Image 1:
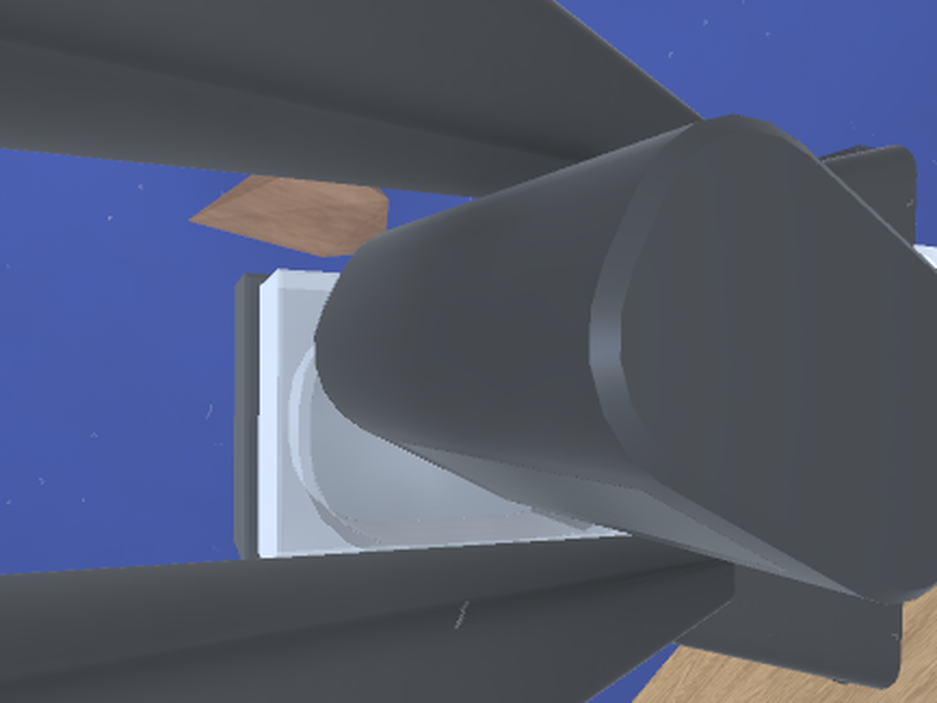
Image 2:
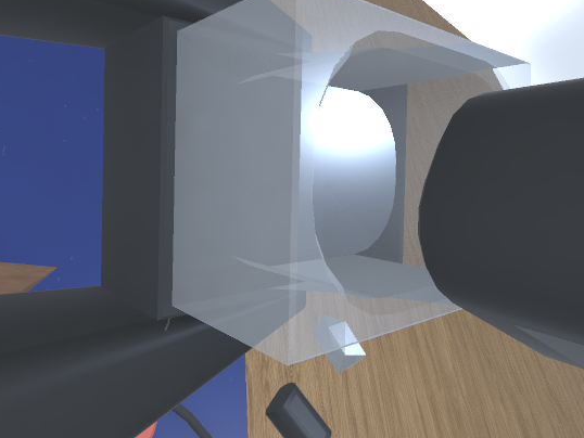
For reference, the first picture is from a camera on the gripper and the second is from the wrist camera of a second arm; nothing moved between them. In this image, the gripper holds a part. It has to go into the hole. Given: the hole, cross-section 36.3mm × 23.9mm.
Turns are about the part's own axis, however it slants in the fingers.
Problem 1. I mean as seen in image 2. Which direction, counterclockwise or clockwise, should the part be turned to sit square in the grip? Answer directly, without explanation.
Counterclockwise

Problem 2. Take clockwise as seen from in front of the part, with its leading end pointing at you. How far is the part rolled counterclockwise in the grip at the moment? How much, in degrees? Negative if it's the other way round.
26
